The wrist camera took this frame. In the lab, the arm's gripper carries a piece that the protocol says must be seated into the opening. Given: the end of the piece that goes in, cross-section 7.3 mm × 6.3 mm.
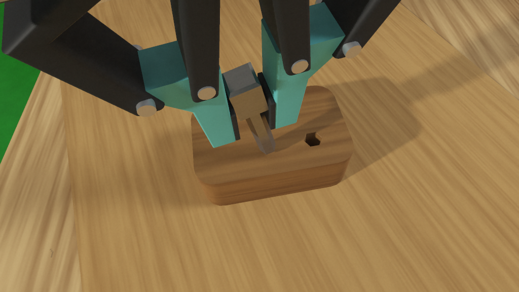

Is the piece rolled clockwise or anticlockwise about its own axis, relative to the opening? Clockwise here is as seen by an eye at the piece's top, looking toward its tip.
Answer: anticlockwise
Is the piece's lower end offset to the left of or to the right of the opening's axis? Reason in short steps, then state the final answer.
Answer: Tip at (268, 147), opening at (312, 139)
Gap along the axis ≈ 2.4 mm
Pushed straight in, it lands at (268, 150)
Its miss has a component of 43.8 px to the left
Scale that way ≈ 2.26 px/mm
Offset = 43.8 / 2.26 = 19.4 mm
Final answer: left
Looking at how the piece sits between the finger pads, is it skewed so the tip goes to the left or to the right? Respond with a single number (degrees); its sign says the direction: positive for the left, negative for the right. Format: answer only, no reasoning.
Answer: -10
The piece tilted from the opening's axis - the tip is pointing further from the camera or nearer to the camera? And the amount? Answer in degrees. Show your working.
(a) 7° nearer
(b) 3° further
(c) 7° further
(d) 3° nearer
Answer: Tip at (268, 147)
30 mm back along its center line: (252, 110)
If it were straight, that would be at (265, 101)
The difference has a component of 8.5 px nearer to the camera
At about 2.2 px/mm, that's 8.5 / 2.2 = 3.9 mm
Its top leans asin(3.9 / 30) = 7° that way, so its tip points further from the camera
Final answer: c
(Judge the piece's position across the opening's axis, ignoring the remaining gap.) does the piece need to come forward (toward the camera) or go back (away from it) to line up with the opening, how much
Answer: back, 7.5 mm
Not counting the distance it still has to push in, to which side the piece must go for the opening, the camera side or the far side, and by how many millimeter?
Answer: To the far side, 7.5 mm.
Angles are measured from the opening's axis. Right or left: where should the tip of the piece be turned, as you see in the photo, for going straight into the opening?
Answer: left
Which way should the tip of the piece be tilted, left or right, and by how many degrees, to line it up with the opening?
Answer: Left, 8 degrees
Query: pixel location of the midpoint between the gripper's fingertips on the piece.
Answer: (250, 119)
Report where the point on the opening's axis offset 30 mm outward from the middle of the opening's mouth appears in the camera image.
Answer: (320, 93)
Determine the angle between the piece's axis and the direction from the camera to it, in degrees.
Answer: 28
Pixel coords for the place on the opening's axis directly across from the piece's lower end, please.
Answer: (313, 135)
